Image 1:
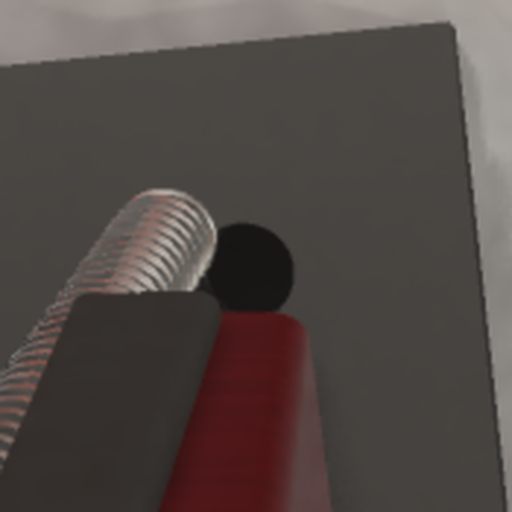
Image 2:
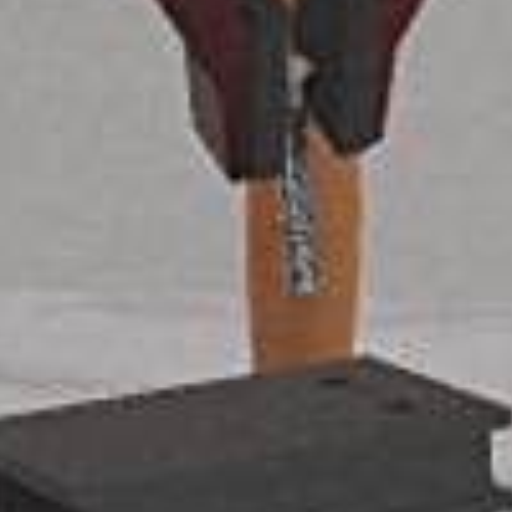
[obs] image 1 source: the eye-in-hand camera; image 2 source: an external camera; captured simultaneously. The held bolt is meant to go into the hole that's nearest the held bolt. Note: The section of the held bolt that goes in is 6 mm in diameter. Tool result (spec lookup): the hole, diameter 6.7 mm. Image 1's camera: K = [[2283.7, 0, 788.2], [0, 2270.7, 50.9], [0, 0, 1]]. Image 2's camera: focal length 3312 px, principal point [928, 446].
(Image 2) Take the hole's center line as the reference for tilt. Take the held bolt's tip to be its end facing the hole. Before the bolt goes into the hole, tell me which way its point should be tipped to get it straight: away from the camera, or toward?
Toward
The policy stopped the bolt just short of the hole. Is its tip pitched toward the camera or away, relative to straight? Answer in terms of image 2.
Its tip is pitched away from the camera.
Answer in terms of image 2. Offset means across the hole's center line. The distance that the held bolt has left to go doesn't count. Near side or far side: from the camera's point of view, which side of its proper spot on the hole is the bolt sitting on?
Far side
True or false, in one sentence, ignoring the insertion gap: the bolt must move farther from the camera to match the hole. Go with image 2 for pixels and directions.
False, it must not move farther from the camera.
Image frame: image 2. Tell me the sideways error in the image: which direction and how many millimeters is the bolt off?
Left, 4 mm
